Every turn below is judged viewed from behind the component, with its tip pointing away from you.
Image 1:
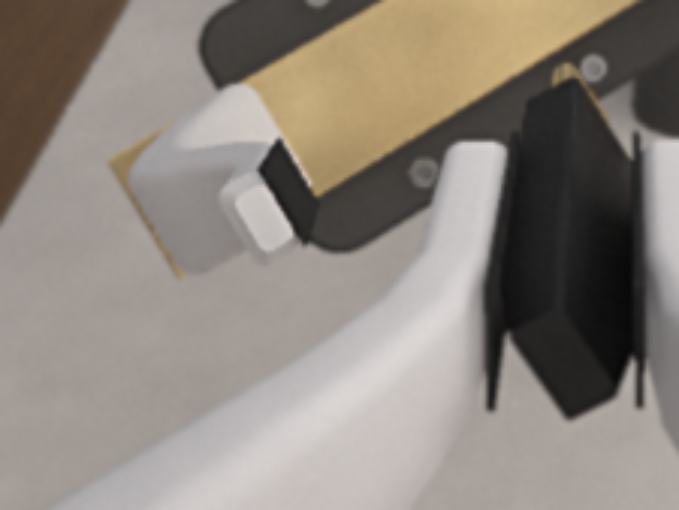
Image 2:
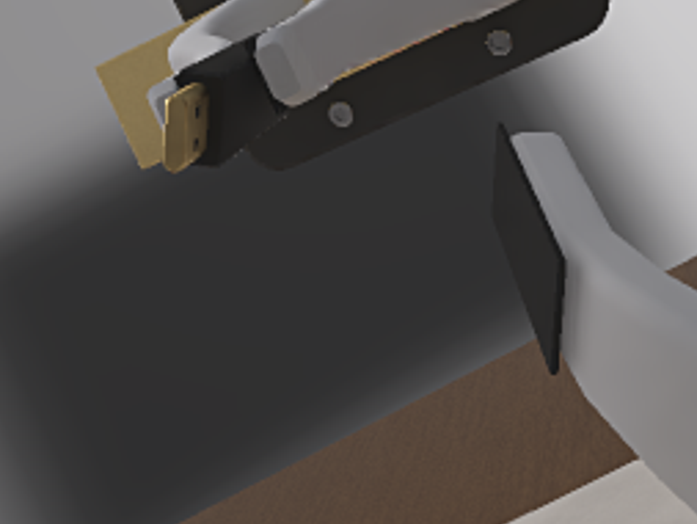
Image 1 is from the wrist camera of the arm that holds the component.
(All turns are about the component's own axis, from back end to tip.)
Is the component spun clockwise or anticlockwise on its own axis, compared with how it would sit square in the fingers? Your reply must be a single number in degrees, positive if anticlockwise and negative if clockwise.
30.3
